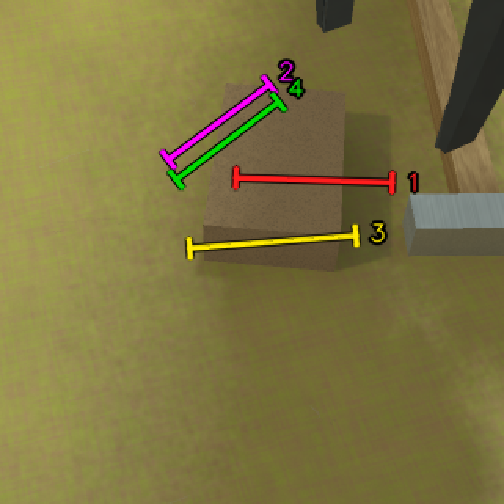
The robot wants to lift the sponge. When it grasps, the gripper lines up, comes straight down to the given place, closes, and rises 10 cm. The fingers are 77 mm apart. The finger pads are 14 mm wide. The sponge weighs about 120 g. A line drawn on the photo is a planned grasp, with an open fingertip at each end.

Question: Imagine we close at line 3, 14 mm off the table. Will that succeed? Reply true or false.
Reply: true
